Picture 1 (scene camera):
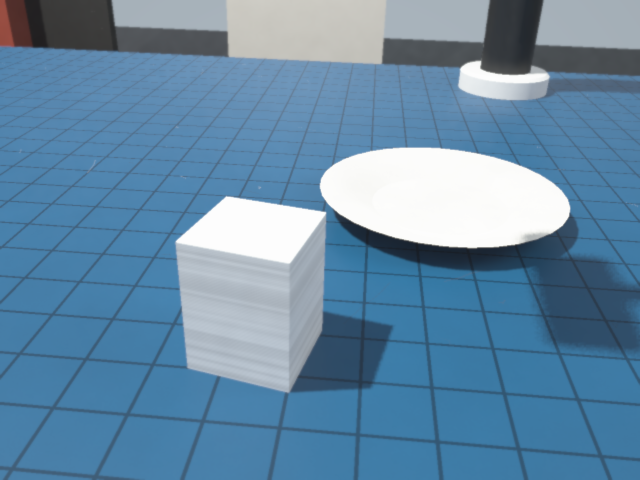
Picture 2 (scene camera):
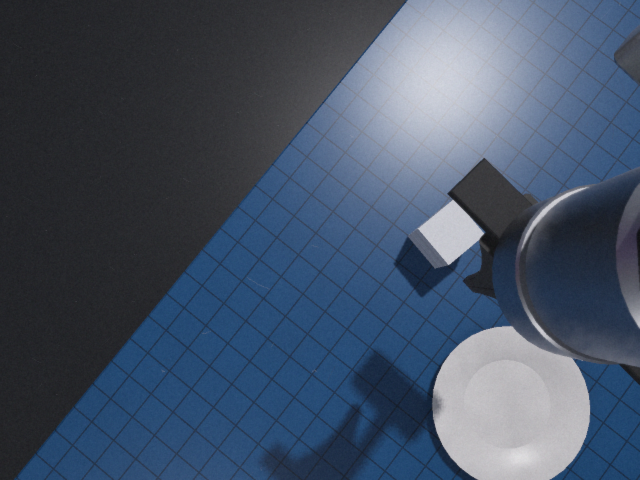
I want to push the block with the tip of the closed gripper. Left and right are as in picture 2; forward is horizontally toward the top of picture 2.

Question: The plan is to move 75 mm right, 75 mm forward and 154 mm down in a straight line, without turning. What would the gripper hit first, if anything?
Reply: Nothing
